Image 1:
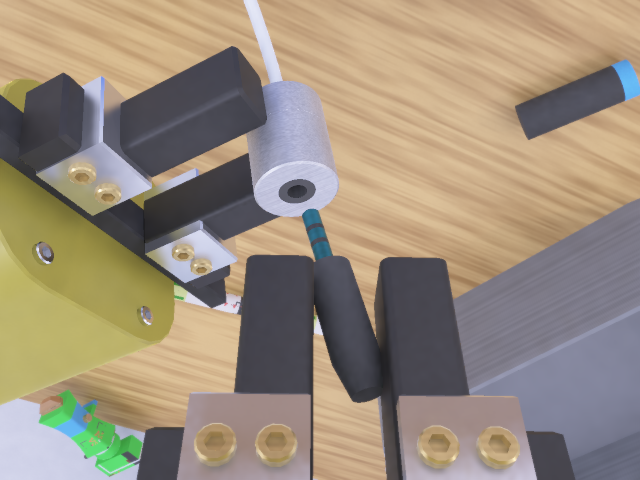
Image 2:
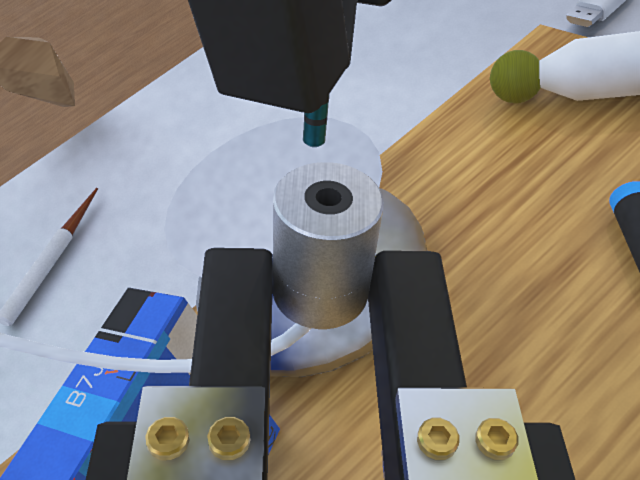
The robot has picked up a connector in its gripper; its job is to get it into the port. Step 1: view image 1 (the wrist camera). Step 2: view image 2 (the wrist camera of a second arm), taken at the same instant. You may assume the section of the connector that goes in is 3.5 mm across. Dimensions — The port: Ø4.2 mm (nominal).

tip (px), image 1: (309, 212)
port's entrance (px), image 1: (297, 191)
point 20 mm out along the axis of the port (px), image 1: (311, 271)
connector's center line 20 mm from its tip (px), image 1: (336, 296)
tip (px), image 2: (313, 143)
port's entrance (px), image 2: (328, 197)
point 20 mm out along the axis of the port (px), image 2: (337, 93)
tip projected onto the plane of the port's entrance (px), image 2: (311, 184)
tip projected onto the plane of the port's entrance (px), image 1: (303, 179)
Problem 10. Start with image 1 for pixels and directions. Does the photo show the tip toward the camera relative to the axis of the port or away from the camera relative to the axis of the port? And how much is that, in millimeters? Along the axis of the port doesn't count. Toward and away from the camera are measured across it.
toward, 3.6 mm
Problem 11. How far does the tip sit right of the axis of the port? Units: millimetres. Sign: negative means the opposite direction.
1.8
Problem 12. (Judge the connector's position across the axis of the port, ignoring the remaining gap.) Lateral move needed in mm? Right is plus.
-1.8 mm
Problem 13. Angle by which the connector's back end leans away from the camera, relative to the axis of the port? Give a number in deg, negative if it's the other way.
-1
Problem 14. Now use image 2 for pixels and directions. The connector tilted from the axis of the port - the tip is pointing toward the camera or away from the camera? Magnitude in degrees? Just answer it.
toward, 6 deg
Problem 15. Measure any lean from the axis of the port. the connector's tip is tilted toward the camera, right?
yes
